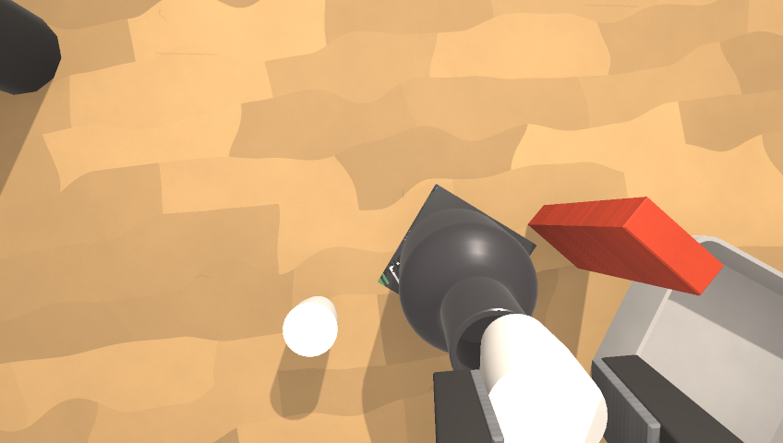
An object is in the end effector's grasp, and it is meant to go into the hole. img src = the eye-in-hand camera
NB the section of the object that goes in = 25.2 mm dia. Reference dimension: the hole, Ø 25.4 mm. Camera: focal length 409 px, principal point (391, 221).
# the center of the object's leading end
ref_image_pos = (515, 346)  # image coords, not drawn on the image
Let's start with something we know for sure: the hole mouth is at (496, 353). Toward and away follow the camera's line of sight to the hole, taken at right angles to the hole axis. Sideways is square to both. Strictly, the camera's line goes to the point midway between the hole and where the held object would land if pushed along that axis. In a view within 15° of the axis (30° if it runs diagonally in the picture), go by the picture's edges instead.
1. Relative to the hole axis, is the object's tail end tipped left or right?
left

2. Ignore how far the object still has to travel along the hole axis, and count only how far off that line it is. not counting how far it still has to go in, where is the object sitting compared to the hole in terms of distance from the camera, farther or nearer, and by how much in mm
nearer, 2.3 mm

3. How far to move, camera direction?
2.3 mm away from the camera.

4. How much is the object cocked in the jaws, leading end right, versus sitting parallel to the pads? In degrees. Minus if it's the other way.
5

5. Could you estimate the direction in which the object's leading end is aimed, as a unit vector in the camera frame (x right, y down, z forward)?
[0.10, -0.18, 0.98]

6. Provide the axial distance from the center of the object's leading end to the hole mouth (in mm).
5.1 mm

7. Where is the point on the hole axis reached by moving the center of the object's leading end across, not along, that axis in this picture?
(500, 361)

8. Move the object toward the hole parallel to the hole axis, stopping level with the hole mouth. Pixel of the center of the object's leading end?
(511, 338)
